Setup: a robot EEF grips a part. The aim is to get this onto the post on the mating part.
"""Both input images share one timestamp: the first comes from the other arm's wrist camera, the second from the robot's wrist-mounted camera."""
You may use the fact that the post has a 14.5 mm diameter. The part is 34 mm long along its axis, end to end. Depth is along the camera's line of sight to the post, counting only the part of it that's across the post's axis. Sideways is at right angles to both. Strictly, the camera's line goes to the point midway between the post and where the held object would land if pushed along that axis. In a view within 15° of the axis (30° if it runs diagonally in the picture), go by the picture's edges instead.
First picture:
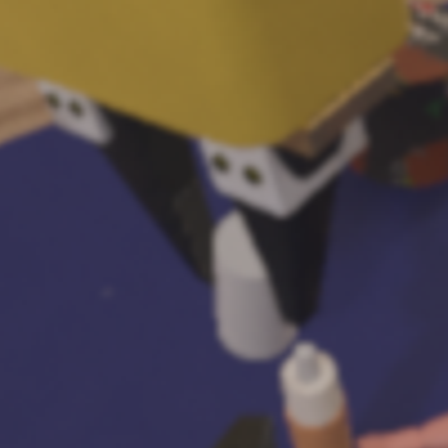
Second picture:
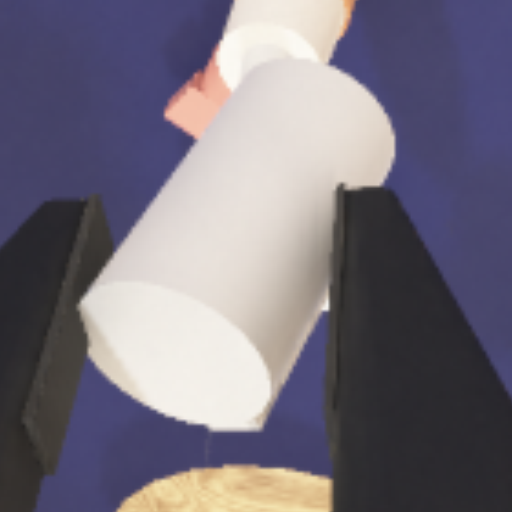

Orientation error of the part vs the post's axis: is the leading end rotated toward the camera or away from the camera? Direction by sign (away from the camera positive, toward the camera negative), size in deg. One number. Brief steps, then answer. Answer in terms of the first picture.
If it were straight, the part would be seen about 39° from end-on
It's seen about 31° from end-on
Its rear end leans 39 - 31 = 8° toward the camera, so its leading end points away from the camera
Answer: +8

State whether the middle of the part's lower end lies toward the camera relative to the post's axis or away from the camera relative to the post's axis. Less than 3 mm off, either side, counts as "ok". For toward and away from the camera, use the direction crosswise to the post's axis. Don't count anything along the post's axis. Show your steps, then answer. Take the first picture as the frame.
The first picture: leading end at (257, 325), post at (304, 350)
The second picture: leading end at (315, 127), post at (253, 112)
Let g be the gap along the axis, d the offset away from the first picture's camera, and s the offset to the right in the first picture
s ≈ -9.8 mm
In the first picture it looks 8.4 mm out along the axis: 0.61 g + 0.79 d + 0.02 s = 8.4
In the second picture it looks 6.9 mm across the axis (right is positive): 0.96 d - 0.28 s = 6.9
Solving: g = 8.5 mm, d = 4.3 mm
Answer: Away

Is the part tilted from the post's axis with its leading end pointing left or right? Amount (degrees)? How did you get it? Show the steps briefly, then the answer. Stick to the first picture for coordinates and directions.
Leading end at (257, 325)
20 mm back along its center line: (258, 279)
If it were straight, that would be at (244, 271)
The difference has a component of 11.7 px right
At about 4.4 px/mm, that's 11.7 / 4.4 = 2.7 mm
Its rear end leans asin(2.7 / 20) = 8° that way, so its leading end points left
Answer: 8° left

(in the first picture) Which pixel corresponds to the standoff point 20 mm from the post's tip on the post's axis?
(294, 299)

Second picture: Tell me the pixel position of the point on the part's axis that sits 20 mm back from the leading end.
(239, 249)

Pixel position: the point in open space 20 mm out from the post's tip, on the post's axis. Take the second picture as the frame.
(211, 225)

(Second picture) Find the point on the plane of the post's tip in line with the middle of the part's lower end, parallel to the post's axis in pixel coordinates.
(328, 82)

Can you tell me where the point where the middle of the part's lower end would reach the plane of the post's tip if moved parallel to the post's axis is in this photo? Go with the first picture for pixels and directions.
(263, 346)

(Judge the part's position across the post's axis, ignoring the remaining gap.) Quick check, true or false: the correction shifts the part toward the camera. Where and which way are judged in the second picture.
False

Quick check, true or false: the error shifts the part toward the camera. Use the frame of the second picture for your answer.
True
